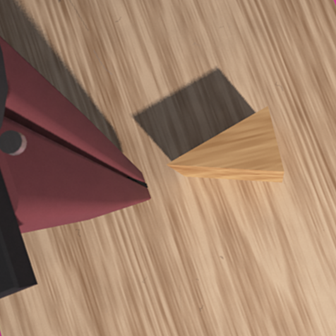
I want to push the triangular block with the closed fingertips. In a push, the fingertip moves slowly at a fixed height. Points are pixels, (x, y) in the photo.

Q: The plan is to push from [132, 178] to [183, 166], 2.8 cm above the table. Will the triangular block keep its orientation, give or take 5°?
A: Yes.
